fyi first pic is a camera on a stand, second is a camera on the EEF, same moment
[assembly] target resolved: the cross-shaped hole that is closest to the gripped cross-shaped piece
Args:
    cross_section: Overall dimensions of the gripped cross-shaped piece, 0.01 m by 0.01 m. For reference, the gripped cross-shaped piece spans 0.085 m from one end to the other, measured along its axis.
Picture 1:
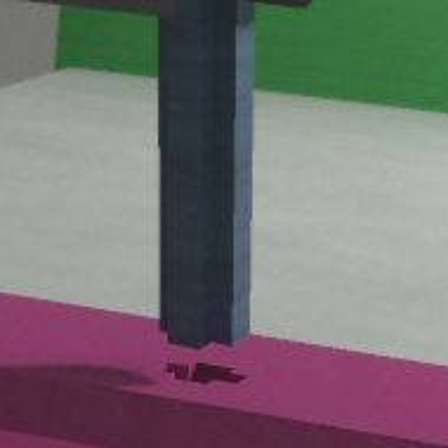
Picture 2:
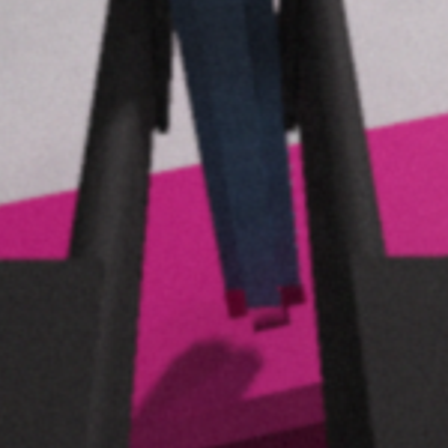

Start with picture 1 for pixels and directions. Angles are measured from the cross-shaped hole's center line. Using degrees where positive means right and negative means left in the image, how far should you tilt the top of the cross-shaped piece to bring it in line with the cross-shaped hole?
5.2°
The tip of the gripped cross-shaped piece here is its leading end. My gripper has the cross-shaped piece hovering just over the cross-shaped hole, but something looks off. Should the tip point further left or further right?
Further left.
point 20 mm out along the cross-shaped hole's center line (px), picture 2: (250, 187)
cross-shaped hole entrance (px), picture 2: (265, 297)
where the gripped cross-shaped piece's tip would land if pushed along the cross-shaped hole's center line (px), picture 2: (265, 298)
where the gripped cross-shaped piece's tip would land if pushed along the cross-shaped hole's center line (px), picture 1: (200, 373)
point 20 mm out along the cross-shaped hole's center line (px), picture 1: (218, 209)
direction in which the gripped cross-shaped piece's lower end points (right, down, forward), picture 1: [-0.06, 0.93, 0.36]
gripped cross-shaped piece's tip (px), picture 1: (204, 332)
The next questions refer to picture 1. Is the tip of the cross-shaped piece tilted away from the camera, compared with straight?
Yes
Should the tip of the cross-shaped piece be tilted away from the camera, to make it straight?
No
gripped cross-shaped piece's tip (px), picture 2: (262, 272)
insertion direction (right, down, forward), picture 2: [0.10, 0.85, 0.52]
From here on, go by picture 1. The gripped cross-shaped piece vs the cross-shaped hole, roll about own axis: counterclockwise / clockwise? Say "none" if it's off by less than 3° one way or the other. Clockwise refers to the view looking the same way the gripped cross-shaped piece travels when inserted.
clockwise
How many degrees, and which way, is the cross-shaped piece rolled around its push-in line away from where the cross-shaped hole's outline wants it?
9.6° clockwise.
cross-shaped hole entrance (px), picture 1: (201, 372)
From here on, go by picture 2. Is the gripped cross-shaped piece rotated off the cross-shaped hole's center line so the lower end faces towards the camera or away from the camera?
away
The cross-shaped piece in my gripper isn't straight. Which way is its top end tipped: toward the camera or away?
Toward the camera.
